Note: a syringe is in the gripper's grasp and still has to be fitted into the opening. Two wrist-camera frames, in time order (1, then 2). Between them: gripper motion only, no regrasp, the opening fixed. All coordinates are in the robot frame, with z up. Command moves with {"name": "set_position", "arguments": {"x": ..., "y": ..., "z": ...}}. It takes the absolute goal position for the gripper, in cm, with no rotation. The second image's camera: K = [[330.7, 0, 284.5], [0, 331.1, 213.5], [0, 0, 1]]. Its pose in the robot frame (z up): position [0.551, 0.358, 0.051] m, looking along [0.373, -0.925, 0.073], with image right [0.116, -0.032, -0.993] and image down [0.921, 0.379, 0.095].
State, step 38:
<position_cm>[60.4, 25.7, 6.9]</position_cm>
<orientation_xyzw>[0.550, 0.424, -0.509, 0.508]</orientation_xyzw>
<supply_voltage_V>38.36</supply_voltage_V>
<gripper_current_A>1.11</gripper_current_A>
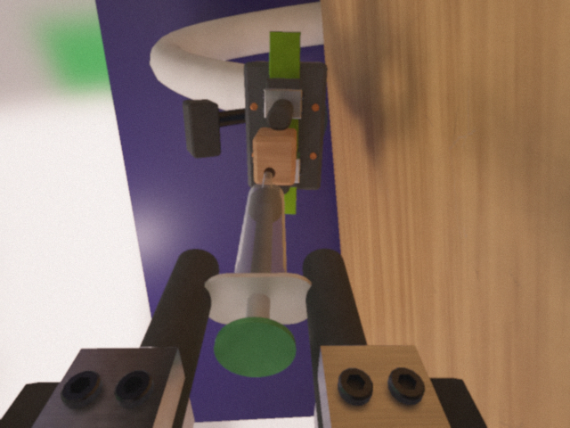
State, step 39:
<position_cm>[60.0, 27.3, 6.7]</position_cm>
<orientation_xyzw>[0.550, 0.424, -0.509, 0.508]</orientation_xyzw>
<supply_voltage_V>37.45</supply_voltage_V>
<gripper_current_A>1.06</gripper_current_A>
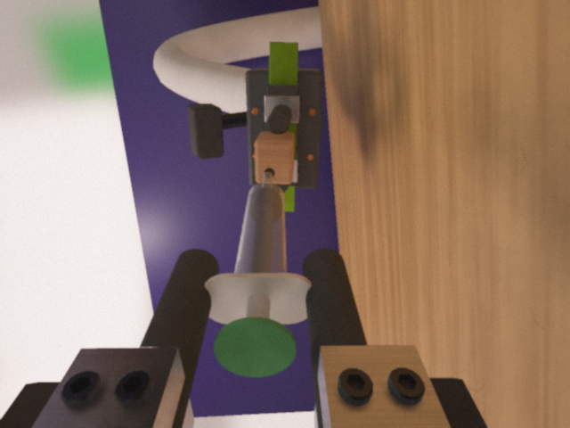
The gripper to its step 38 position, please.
{"name": "set_position", "arguments": {"x": 60.4, "y": 25.7, "z": 6.9}}
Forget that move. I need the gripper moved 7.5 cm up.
{"name": "set_position", "arguments": {"x": 60.0, "y": 27.3, "z": 14.2}}
